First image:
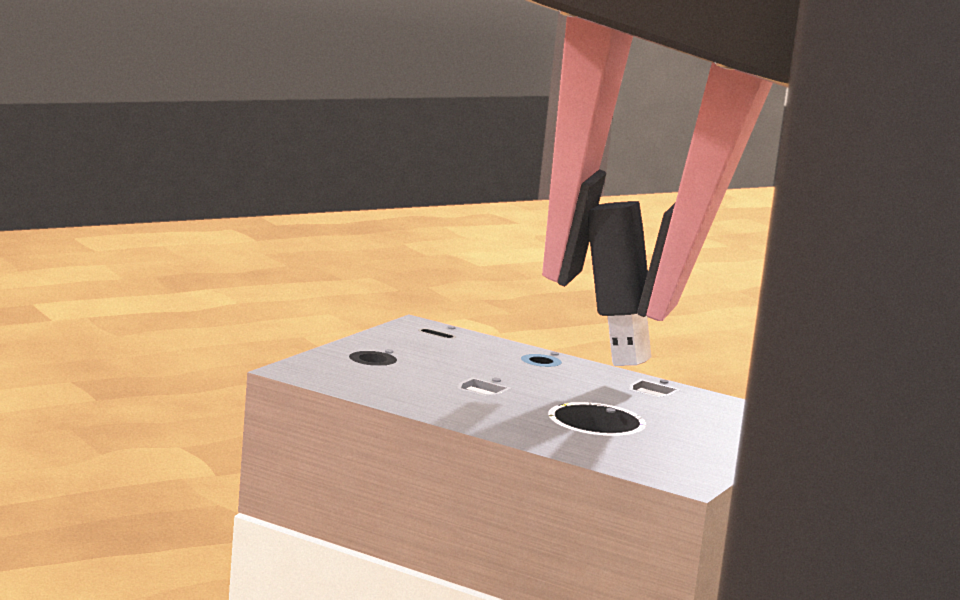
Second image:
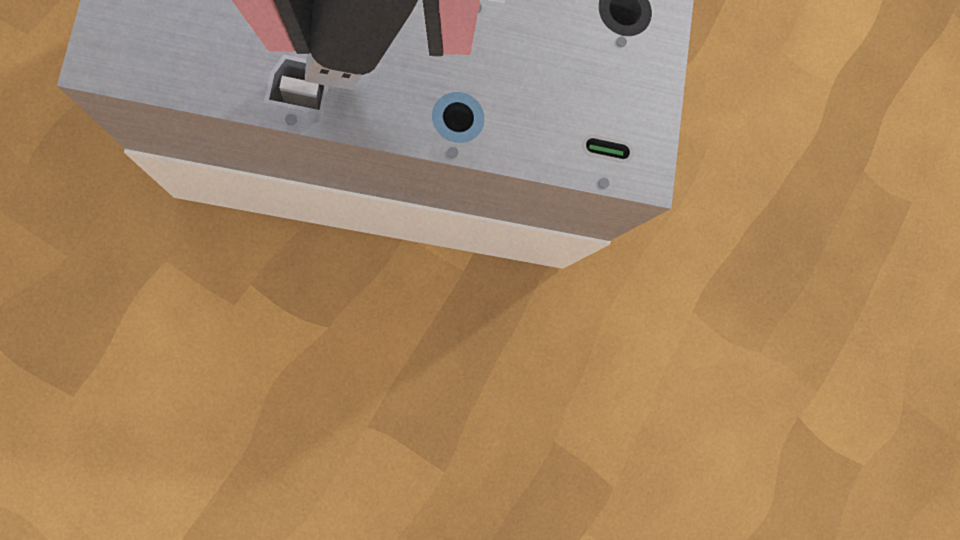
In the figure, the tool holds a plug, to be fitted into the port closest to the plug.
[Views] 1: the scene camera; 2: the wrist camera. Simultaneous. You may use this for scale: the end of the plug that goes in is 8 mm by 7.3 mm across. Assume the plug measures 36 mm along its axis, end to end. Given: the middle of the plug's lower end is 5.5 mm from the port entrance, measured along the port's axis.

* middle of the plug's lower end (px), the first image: (630, 362)
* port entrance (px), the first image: (652, 388)
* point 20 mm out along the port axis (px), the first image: (662, 304)
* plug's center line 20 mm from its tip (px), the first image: (621, 275)
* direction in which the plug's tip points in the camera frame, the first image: [0.12, 0.98, 0.16]
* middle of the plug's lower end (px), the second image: (329, 65)
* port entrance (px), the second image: (298, 83)
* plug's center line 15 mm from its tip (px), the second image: (349, 26)
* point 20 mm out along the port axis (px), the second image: (285, 27)
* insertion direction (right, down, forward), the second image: [-0.17, 0.14, 0.98]
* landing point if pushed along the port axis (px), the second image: (331, 79)
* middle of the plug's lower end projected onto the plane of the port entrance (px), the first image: (627, 385)

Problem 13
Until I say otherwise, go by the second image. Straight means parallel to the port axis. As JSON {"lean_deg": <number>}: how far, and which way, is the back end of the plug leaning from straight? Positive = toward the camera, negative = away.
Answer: {"lean_deg": 4}

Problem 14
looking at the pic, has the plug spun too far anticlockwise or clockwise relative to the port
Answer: anticlockwise

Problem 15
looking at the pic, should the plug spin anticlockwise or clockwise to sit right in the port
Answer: clockwise

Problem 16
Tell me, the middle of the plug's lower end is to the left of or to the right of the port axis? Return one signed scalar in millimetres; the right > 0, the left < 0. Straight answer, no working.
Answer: 6

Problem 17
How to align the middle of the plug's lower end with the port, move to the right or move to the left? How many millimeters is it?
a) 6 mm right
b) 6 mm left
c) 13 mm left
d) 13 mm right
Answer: b

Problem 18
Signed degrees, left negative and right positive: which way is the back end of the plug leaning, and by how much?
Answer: +13°

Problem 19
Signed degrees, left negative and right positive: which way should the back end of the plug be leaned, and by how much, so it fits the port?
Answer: -13°

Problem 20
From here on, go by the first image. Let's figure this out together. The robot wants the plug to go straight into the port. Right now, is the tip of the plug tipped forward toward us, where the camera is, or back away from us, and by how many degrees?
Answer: Forward toward us, 5 degrees.

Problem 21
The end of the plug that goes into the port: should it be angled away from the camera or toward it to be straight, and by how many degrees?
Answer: Away from the camera, 5°
